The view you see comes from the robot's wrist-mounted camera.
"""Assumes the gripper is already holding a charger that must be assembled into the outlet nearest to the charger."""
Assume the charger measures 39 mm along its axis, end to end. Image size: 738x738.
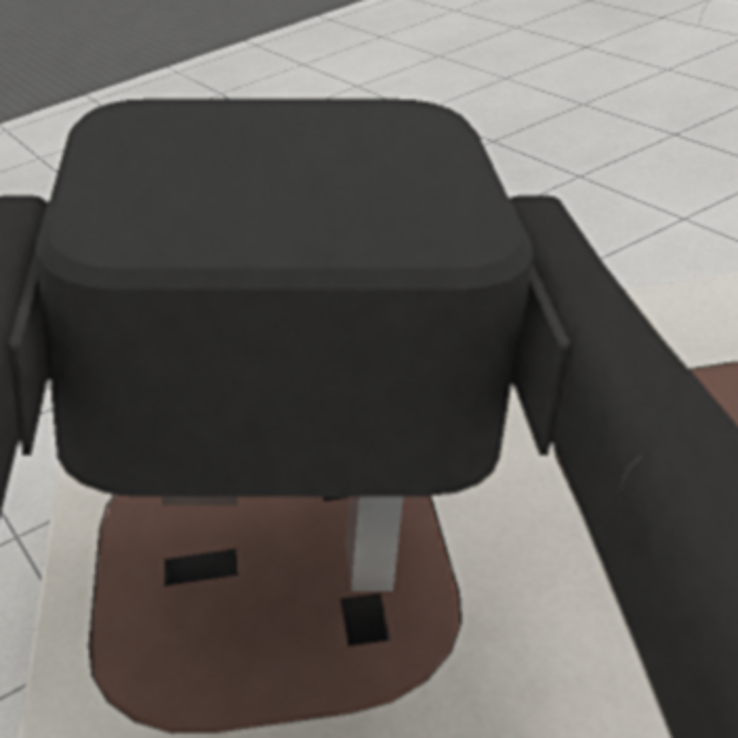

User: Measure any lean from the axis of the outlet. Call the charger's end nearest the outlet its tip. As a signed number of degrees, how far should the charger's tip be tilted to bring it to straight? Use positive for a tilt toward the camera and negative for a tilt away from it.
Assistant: +2.4°

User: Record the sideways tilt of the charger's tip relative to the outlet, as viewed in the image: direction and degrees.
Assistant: Left, 9.4°

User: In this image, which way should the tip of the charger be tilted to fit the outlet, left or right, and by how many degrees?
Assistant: Right, 9.4 degrees

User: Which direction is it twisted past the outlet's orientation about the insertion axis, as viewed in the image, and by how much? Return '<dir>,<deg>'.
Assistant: clockwise,1.9

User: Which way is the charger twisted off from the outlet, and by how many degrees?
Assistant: Clockwise, 1.9°

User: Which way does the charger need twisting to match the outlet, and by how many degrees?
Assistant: Counterclockwise, 1.9°

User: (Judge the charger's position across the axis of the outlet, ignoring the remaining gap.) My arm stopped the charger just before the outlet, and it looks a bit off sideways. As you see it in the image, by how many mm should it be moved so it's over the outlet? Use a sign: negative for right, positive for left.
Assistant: +1.6 mm

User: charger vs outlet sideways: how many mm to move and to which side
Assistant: 1.6 mm, left

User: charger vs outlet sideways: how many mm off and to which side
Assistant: 1.6 mm, right
